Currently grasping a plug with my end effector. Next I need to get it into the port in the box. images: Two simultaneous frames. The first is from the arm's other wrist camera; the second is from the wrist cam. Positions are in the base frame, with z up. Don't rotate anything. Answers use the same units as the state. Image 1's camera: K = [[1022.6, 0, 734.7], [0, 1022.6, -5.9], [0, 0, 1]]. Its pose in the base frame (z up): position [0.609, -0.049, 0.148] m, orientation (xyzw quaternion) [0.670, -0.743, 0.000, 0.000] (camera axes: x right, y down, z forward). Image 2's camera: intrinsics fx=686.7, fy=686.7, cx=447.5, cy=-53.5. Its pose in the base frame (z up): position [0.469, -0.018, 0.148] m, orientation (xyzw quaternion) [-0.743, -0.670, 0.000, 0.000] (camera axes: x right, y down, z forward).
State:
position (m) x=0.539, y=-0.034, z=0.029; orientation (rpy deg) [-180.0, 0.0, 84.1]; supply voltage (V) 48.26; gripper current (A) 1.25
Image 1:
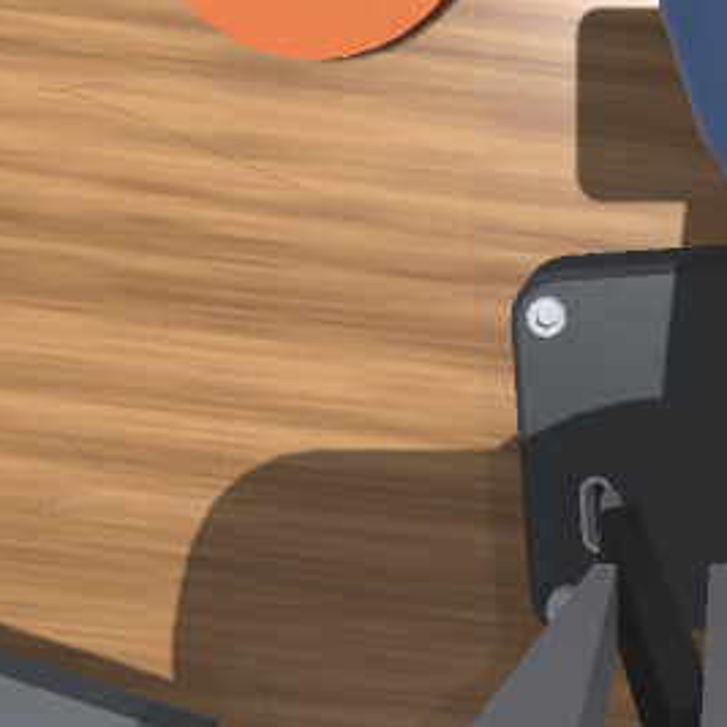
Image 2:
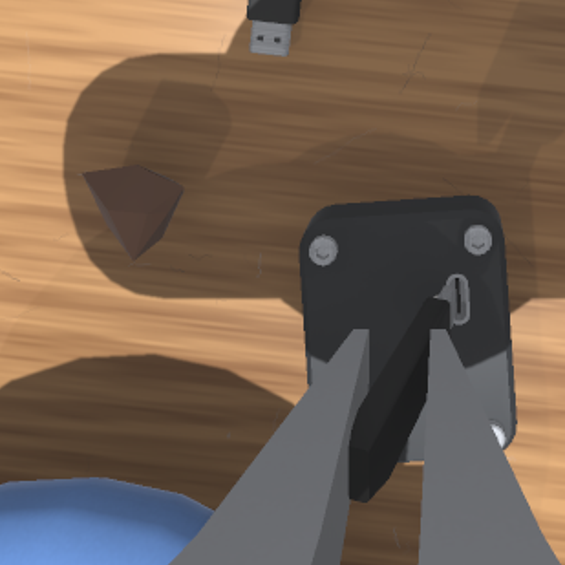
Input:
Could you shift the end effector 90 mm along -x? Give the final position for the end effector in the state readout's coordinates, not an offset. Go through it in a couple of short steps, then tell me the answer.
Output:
Now at x=0.539, y=-0.034, z=0.029
Move by x=-0.090, y=0.000, z=0.000
x: 0.539 - 0.090 = 0.449
y: -0.034 + 0.000 = -0.034
z: 0.029 + 0.000 = 0.029
Answer: x=0.449, y=-0.034, z=0.029

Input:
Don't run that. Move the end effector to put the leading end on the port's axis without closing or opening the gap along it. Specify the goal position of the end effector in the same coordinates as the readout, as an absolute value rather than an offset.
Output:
x=0.539, y=-0.032, z=0.029
